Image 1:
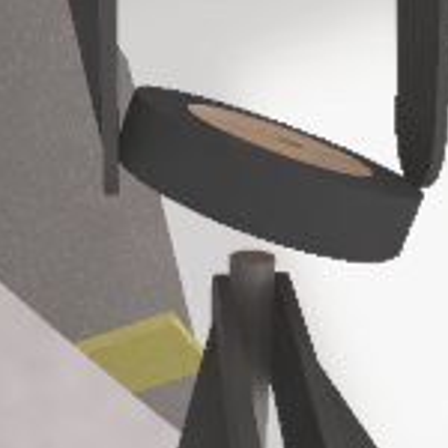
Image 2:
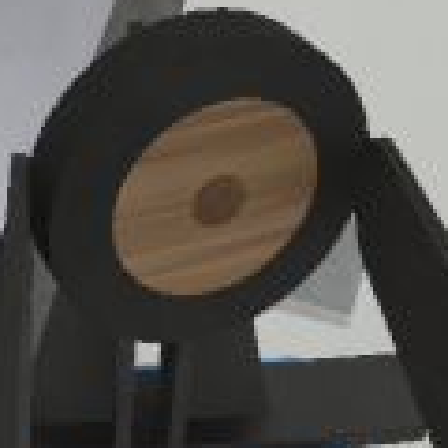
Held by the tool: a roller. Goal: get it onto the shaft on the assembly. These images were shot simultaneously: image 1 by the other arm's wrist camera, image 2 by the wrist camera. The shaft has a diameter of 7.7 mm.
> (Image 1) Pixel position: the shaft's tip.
[251, 256]
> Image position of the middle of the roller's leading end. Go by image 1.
[257, 200]
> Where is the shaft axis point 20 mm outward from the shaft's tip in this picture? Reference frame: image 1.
[254, 134]
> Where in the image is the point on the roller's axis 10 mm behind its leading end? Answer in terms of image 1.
[280, 140]
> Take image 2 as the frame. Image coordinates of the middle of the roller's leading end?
[185, 163]
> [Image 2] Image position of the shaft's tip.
[176, 110]
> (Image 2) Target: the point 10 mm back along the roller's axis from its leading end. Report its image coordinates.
[218, 200]
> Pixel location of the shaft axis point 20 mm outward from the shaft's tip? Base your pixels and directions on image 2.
[192, 184]
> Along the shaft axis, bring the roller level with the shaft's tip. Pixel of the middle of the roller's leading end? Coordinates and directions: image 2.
[177, 128]
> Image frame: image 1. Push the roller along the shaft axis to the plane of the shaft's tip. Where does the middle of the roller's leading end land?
[255, 262]
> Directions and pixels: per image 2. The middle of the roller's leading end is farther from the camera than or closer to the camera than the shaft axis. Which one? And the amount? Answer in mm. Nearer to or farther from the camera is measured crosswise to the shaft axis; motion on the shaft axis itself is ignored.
3 mm farther
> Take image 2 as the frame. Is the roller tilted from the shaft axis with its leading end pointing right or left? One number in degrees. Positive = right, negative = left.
-19
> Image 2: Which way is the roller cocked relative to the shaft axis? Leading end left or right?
Left
